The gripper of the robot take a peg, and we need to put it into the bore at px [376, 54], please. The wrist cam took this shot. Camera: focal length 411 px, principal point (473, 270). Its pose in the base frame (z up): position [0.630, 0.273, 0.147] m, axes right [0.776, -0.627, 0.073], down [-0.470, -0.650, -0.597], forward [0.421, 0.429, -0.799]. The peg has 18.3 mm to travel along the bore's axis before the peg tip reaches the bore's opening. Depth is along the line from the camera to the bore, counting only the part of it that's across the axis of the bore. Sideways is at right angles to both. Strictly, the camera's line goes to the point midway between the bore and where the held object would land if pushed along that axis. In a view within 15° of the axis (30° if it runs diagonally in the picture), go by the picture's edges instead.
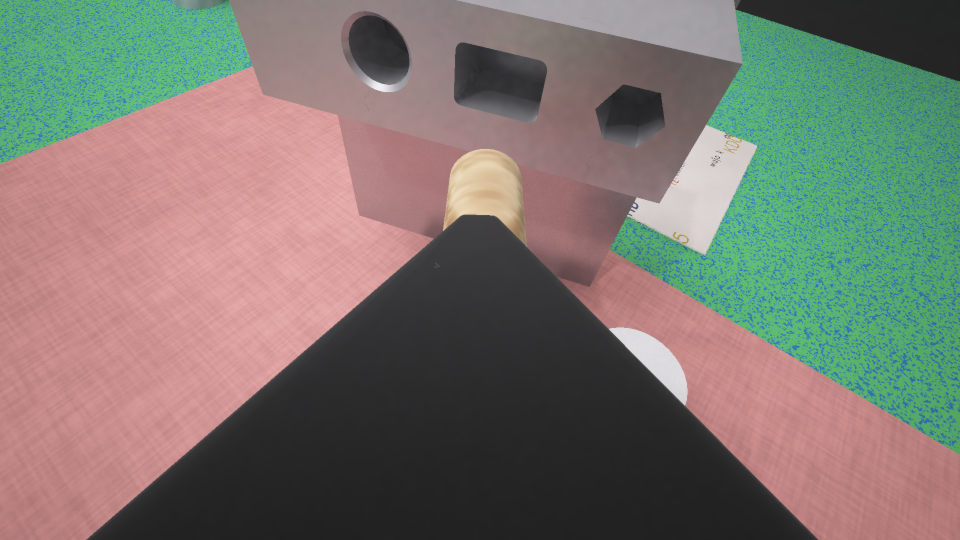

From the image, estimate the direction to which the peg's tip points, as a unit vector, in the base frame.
[0.66, 0.75, -0.11]

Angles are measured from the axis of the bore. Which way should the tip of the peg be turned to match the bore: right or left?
Right

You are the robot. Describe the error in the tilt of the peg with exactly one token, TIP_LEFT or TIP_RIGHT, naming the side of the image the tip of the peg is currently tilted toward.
TIP_LEFT

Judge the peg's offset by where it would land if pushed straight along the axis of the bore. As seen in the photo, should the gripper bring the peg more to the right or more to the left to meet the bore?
It should bring it more to the left.

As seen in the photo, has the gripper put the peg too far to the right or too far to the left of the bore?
It has put it too far to the right.

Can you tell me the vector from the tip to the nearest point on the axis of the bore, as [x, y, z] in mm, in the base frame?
[-17.7, 28.1, 10.1]

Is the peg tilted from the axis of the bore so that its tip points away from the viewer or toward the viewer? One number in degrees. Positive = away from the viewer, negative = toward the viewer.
+14

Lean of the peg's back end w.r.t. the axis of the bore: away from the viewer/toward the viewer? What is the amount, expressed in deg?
14 degrees toward

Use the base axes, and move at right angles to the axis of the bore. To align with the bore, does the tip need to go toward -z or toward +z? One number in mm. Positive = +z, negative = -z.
+10.1

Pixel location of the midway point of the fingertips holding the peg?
(476, 283)

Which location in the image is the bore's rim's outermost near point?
(389, 28)

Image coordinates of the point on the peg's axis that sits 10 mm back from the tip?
(484, 205)

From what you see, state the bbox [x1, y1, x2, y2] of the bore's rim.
[346, 17, 407, 87]

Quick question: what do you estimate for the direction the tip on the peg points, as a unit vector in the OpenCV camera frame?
[0.03, -0.73, 0.68]

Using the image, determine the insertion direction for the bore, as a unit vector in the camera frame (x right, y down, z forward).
[0.32, -0.74, 0.59]

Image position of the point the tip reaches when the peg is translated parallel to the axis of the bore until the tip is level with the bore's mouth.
(508, 129)

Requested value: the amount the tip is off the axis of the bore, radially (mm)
34.8

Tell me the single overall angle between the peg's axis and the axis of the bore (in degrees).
18
